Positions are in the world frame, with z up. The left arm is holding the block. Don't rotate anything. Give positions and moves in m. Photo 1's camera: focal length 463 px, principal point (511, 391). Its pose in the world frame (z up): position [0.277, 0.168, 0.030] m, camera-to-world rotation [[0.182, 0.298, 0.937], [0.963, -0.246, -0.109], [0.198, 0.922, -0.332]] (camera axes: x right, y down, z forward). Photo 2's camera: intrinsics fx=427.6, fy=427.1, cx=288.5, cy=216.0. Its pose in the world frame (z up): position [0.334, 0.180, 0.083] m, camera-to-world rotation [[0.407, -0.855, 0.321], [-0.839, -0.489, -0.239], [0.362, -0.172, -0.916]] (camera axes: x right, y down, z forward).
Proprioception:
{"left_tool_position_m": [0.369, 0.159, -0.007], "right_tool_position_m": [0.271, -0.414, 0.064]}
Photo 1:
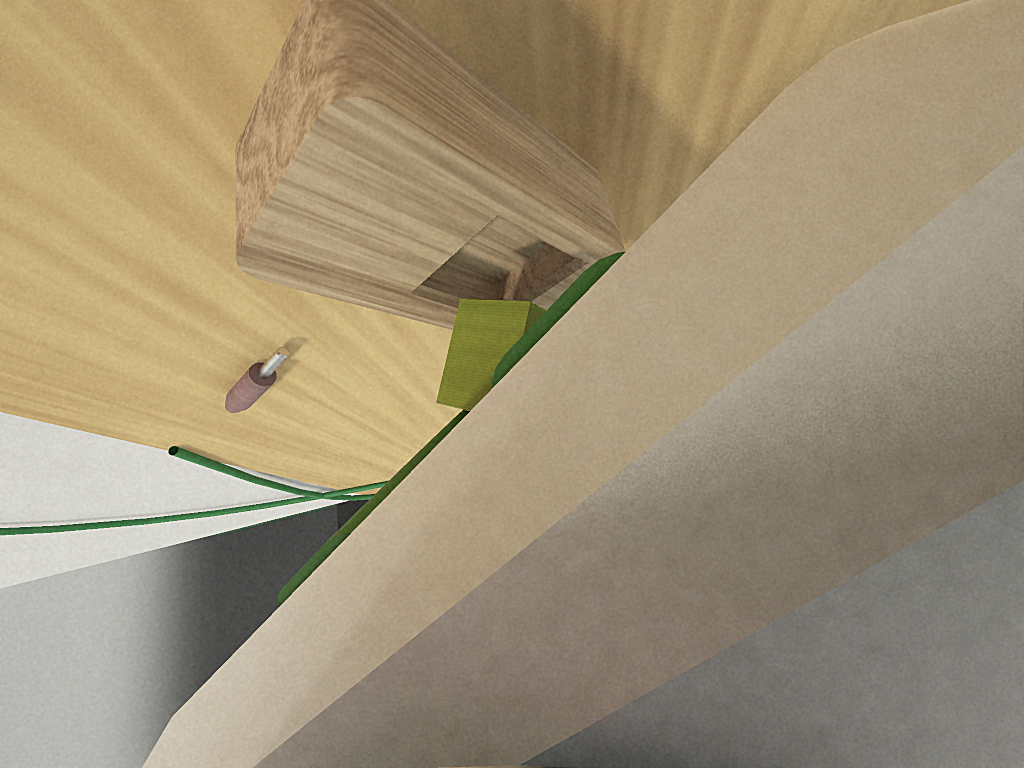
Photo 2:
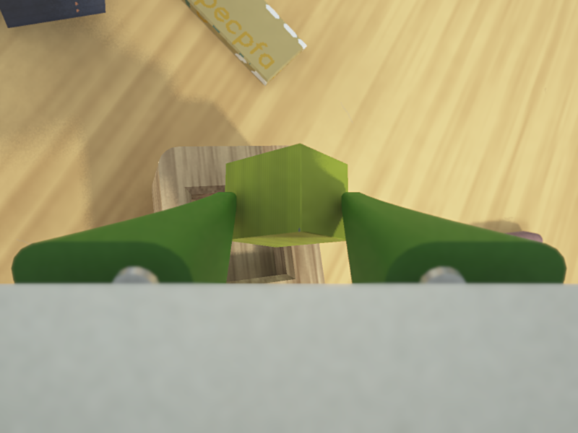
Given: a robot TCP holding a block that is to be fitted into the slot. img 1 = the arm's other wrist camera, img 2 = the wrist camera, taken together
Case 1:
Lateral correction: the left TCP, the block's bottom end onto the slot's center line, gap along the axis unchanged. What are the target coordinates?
[0.363, 0.157, -0.007]
